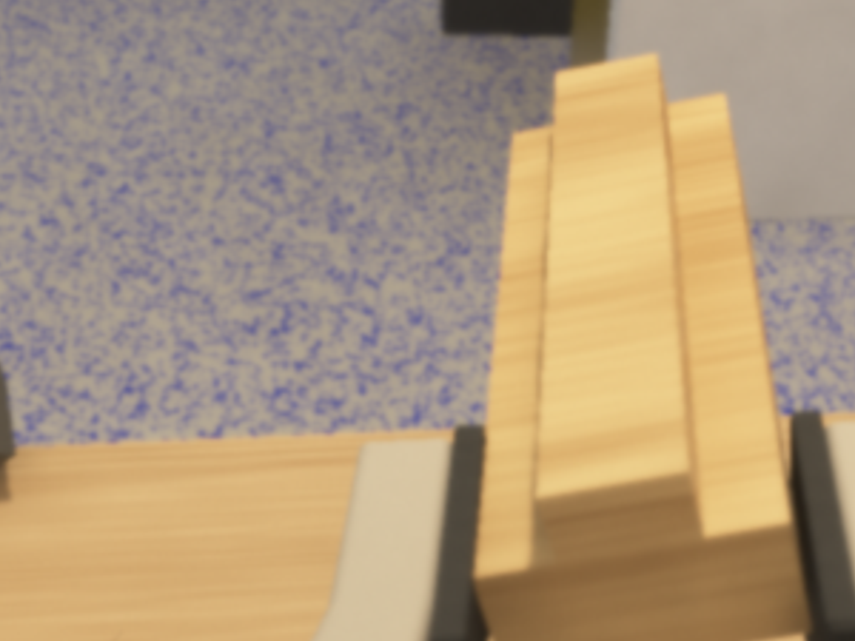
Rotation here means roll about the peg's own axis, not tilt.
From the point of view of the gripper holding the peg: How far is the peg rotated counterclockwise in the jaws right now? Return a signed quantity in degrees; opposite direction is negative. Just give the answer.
+10
